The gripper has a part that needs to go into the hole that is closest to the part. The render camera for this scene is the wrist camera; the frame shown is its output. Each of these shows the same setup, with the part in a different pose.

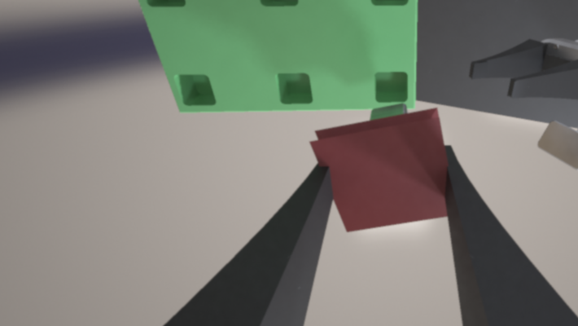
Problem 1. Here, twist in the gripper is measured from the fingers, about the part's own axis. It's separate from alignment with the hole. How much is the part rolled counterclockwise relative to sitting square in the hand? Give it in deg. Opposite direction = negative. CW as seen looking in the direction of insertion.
12
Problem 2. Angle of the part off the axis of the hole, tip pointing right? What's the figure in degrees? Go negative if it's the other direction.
2
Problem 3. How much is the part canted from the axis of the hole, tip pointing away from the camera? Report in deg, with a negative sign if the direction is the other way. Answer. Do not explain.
0

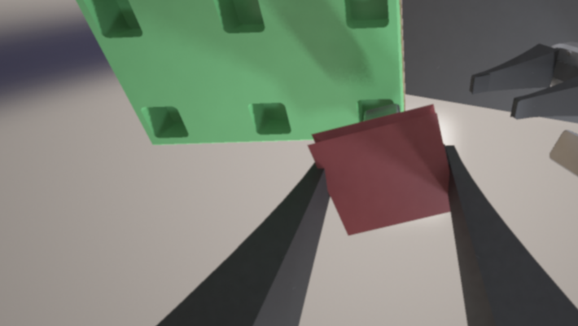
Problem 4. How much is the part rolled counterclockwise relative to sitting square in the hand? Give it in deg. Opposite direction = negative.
14
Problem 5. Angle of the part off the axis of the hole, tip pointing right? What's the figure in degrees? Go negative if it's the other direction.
-4
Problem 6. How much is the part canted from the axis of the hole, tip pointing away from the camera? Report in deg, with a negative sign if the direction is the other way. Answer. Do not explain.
4

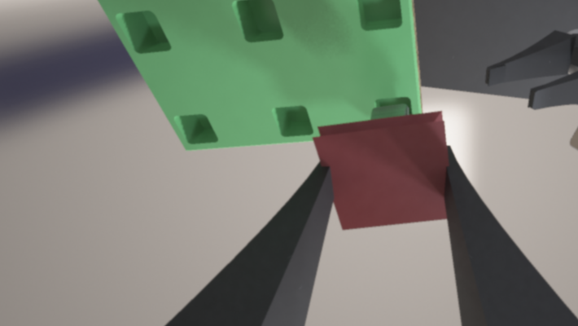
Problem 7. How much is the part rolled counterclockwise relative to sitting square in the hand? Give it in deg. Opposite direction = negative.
8
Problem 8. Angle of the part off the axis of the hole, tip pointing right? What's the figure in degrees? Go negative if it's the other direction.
-1
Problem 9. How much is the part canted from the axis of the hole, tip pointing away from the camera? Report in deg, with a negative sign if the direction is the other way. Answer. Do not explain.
4

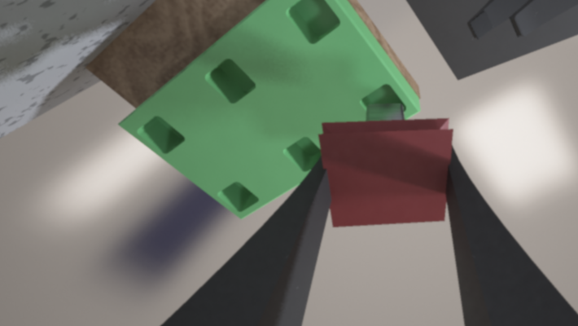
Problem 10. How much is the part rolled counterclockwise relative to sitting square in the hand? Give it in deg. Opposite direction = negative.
0
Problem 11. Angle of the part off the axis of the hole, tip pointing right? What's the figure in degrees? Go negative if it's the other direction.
-3
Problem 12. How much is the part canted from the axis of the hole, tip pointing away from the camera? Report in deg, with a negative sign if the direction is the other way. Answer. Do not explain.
-1

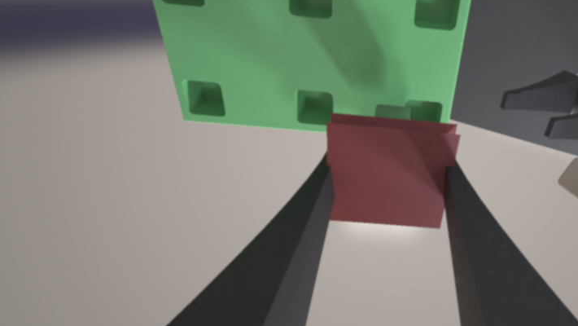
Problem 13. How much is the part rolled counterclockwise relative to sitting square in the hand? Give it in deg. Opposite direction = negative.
-6
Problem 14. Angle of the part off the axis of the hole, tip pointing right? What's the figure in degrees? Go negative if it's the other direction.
-1
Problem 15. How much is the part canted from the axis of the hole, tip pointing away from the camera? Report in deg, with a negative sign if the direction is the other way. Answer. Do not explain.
0

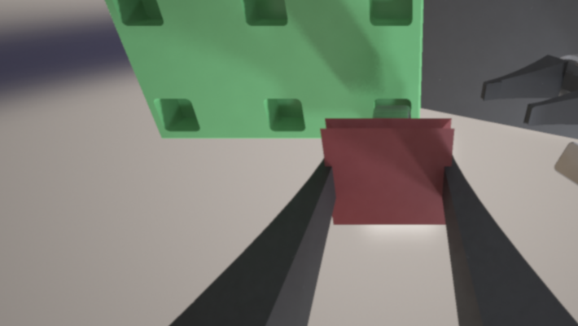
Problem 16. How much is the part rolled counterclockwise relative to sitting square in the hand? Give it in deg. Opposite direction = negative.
0
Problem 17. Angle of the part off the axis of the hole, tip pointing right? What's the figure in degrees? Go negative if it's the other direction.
0
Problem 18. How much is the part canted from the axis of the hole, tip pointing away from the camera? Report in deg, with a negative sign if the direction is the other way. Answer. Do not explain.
0

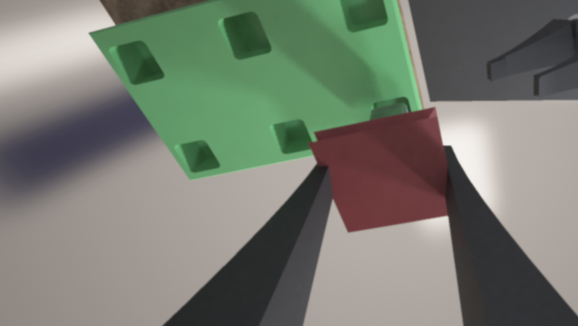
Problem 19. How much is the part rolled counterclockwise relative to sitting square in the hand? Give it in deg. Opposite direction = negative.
13
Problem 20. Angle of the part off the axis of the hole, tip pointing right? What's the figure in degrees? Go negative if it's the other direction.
0
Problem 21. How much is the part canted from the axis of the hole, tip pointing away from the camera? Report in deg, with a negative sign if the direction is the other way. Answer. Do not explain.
0

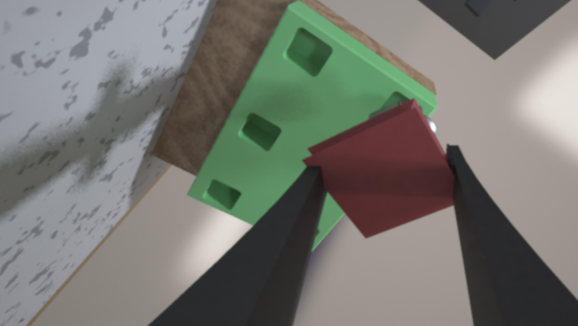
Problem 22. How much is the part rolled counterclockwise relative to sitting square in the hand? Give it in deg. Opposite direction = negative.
28
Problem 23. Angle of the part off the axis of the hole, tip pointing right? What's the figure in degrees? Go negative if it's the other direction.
0
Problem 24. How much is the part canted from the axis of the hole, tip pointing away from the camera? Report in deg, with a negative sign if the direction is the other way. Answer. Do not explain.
0
